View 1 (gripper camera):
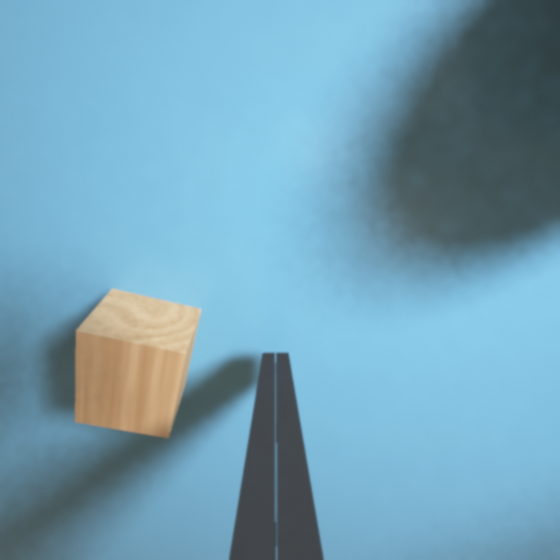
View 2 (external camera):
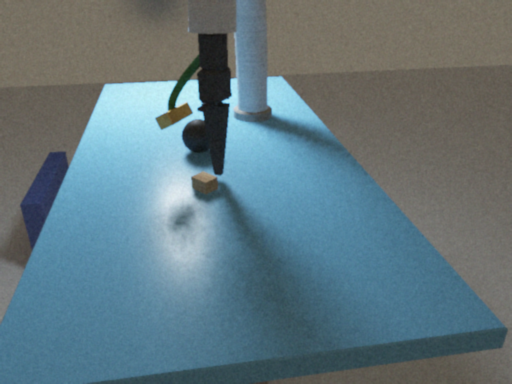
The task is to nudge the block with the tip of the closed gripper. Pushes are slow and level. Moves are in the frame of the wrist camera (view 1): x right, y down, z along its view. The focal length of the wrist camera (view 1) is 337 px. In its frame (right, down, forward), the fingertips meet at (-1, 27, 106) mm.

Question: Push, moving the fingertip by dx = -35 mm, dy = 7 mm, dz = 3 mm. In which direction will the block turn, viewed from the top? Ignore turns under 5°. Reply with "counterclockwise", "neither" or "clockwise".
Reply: clockwise

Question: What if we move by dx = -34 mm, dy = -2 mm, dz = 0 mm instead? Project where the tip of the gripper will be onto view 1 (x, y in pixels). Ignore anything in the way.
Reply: (167, 357)
